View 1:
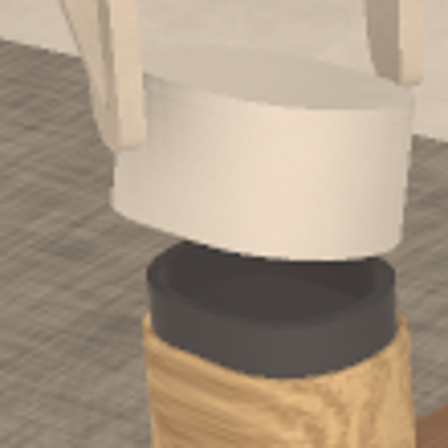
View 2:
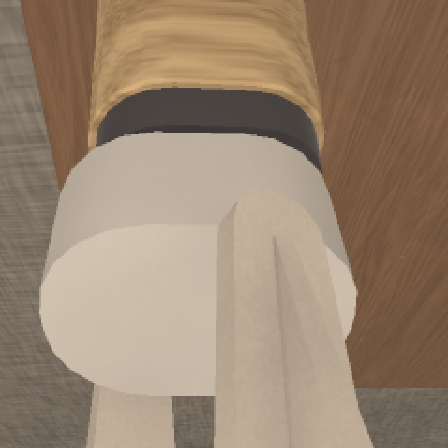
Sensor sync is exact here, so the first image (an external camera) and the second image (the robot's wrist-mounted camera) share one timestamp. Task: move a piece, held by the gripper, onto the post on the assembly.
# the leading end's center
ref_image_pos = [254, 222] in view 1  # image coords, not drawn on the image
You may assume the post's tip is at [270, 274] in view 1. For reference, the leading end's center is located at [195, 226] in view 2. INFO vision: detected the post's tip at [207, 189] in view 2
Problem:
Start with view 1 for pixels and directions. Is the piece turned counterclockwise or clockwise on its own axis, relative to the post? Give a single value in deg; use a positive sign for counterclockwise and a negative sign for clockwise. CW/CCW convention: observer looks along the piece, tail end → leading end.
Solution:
2

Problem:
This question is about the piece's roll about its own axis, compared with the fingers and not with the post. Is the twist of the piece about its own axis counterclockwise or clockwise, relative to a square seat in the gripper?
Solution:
counterclockwise

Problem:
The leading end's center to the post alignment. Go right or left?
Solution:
right

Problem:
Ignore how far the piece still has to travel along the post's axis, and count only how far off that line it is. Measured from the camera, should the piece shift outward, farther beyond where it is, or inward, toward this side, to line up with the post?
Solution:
Inward

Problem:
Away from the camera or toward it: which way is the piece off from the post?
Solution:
away

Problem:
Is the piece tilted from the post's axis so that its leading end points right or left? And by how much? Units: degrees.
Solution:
10° left

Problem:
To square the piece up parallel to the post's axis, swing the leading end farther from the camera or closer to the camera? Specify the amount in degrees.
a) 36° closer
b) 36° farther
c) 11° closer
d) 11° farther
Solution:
d
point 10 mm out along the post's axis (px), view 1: [265, 222]
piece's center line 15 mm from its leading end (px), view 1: [263, 139]
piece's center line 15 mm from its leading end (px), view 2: [197, 278]
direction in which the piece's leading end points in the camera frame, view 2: [-0.03, -0.73, 0.68]
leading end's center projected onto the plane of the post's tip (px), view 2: [194, 189]
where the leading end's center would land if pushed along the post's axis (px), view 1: [258, 270]
